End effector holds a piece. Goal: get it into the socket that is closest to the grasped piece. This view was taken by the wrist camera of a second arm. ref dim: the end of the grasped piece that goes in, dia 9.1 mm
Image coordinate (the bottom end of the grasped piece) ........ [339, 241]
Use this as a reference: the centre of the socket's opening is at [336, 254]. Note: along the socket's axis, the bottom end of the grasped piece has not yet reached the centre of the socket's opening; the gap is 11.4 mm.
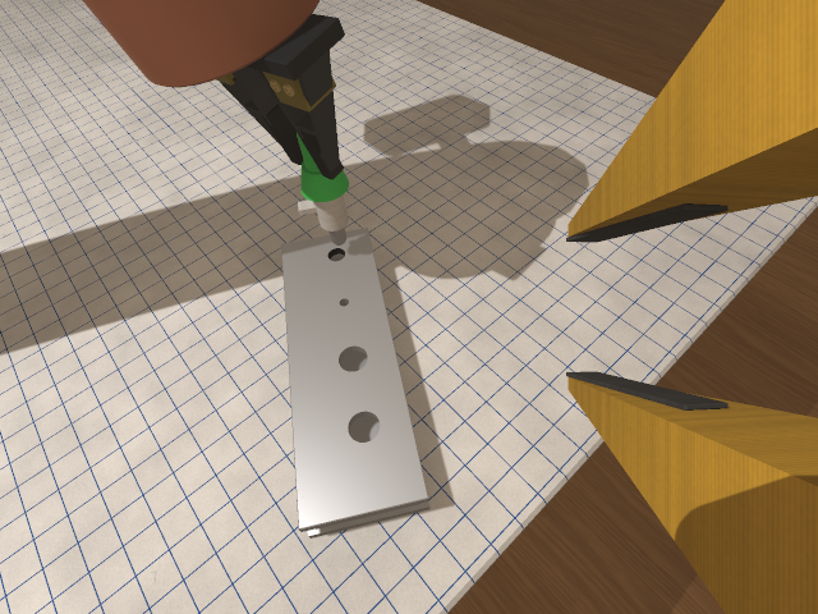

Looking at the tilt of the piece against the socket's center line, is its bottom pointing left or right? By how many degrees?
0°
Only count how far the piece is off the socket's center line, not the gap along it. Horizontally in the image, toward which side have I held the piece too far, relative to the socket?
The right.
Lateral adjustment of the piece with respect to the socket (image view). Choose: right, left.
Left
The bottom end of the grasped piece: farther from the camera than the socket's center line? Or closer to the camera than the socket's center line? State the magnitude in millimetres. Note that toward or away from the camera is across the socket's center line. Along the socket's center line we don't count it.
1.3 mm closer
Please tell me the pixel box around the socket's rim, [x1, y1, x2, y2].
[327, 248, 345, 261]
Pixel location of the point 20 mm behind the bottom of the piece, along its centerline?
[332, 214]
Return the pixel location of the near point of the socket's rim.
[338, 260]
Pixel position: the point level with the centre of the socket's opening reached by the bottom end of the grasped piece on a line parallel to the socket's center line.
[343, 254]
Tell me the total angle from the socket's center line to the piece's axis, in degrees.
0
